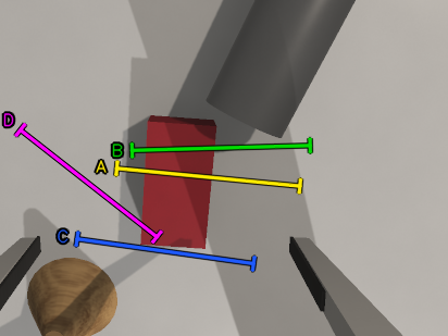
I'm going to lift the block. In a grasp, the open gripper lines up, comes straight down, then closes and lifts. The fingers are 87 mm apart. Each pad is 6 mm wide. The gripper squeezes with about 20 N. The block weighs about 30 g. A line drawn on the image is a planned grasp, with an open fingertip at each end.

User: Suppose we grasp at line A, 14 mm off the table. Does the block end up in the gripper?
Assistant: Yes.
